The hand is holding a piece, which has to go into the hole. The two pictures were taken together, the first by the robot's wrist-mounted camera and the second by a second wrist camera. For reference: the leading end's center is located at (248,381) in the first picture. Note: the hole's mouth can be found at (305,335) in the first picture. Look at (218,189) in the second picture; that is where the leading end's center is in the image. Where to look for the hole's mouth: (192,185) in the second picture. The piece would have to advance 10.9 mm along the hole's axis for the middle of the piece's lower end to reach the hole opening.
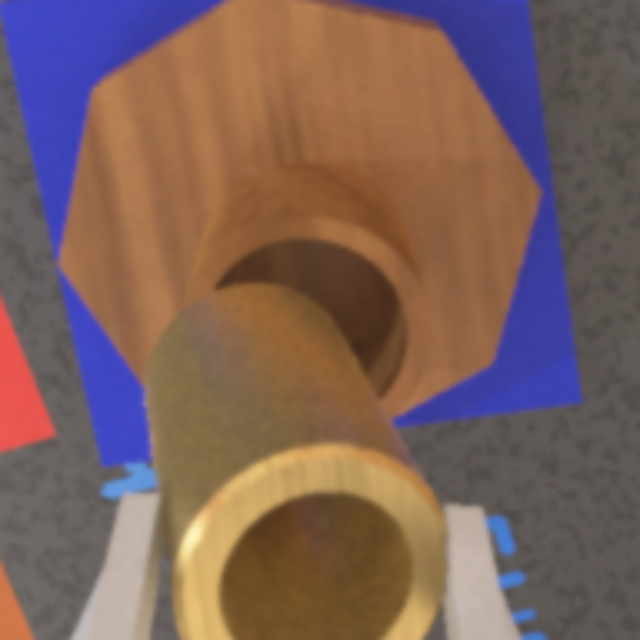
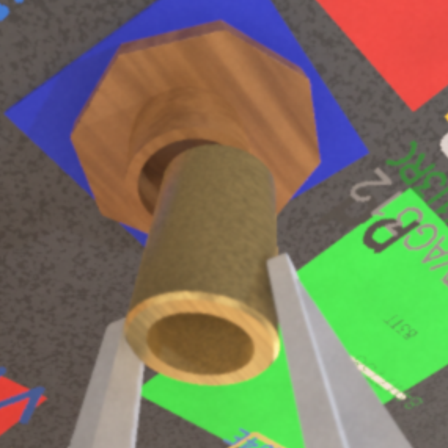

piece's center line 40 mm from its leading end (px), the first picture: (303,540)
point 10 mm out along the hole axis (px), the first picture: (304,364)
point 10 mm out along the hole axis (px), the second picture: (195,205)
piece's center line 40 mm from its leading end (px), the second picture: (203,312)
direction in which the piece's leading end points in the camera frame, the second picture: [0.10, -0.53, 0.84]
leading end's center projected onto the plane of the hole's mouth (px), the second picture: (214,168)
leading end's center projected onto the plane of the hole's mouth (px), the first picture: (252,348)
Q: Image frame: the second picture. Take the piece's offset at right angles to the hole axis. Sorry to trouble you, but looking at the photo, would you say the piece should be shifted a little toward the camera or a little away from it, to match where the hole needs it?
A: away
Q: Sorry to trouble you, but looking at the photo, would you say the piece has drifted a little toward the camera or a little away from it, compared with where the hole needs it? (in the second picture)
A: toward
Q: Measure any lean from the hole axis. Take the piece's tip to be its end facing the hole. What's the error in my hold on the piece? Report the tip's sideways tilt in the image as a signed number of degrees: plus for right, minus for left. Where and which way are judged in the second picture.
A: 12°
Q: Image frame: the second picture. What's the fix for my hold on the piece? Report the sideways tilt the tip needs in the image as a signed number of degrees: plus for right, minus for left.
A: -12°
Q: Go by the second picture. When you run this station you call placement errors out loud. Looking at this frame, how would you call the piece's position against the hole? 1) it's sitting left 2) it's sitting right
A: 2
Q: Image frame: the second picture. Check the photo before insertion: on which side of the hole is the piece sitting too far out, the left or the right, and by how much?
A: The right, 7.7 mm
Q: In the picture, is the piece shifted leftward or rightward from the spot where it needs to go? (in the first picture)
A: It's shifted leftward.
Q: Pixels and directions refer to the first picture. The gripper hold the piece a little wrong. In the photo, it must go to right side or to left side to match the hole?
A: Right side
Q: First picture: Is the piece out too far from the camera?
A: Yes
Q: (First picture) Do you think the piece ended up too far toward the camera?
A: No
